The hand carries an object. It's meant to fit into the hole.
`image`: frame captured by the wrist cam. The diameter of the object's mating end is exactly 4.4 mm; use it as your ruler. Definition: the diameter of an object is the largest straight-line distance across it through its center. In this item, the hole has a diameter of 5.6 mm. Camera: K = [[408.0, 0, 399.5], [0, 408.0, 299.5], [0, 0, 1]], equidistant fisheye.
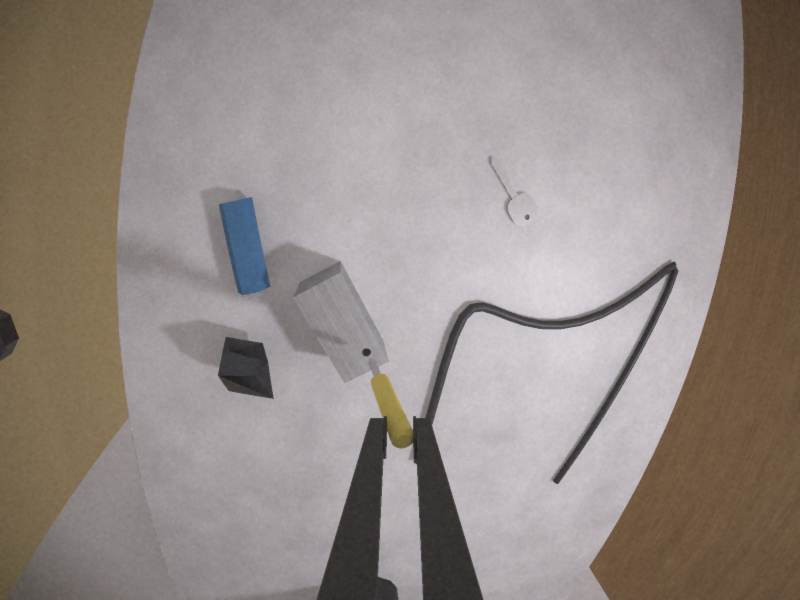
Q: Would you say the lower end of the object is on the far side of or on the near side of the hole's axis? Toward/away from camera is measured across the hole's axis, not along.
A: Near side
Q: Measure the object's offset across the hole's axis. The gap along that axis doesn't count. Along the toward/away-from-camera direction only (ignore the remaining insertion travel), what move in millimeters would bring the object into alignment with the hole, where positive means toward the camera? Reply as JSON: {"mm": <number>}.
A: {"mm": -2}
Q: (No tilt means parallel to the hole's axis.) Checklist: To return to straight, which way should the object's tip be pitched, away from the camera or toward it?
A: The tip should be pitched 3° toward the camera.
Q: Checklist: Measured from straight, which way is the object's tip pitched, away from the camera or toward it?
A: The tip is pitched 3° away from the camera.
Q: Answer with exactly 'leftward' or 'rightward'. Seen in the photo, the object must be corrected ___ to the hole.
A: leftward
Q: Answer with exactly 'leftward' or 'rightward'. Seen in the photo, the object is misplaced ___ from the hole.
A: rightward
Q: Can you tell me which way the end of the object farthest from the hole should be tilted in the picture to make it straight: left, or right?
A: Left
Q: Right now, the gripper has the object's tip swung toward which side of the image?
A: Left
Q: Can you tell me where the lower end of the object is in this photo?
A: (370, 357)
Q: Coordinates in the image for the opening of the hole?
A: (366, 352)
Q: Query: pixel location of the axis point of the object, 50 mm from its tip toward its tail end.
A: (385, 395)
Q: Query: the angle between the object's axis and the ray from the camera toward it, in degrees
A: 22°
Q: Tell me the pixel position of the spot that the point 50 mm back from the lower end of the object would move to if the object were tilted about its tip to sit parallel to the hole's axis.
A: (378, 401)
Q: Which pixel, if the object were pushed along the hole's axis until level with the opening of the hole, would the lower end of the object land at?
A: (368, 348)
